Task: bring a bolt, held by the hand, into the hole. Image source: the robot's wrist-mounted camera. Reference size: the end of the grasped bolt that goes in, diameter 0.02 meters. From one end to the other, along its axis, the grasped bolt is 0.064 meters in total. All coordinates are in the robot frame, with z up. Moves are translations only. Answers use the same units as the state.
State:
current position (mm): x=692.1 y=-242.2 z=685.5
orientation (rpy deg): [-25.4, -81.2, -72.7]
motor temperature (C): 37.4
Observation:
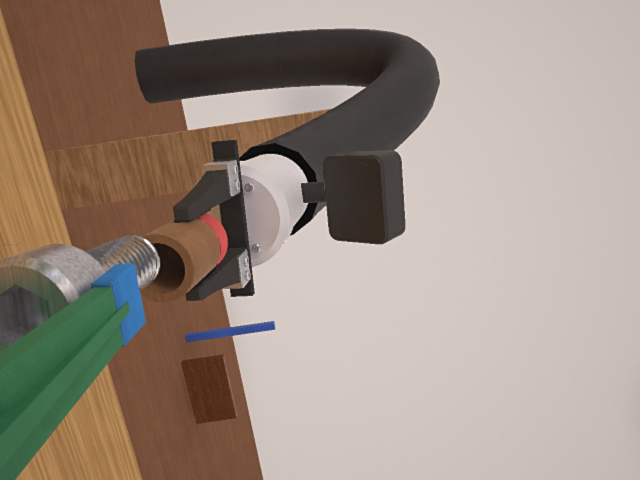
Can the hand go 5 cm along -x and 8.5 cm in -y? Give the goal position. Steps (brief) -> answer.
Now at x=692.1 y=-242.2 z=685.5
Move by x=-50.0 y=-85.0 z=0.0
x: 692.1 - 50.0 = 642.1
y: -242.2 - 85.0 = -327.2
z: 685.5 + 0.0 = 685.5
So: x=642.1 y=-327.2 z=685.5
